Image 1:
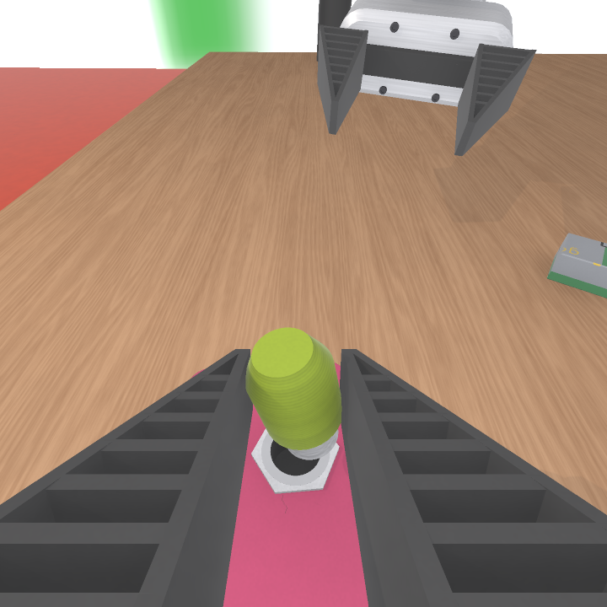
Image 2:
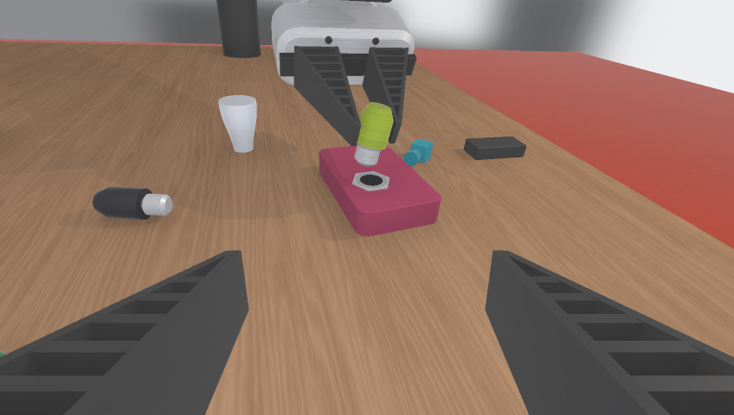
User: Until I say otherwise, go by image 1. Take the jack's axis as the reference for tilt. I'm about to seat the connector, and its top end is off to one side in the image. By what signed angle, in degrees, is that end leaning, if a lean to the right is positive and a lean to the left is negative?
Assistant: -11°
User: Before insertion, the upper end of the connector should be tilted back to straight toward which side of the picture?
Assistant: Right
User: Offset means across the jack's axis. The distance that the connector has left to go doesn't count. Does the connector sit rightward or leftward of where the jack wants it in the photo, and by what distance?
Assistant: Rightward, 4.8 mm
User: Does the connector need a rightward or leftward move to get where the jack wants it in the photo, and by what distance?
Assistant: Leftward, 4.8 mm
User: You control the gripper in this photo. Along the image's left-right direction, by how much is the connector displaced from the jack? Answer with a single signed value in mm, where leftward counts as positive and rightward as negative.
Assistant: -4.8 mm
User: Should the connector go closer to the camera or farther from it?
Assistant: Farther
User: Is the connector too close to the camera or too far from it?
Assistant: Too close
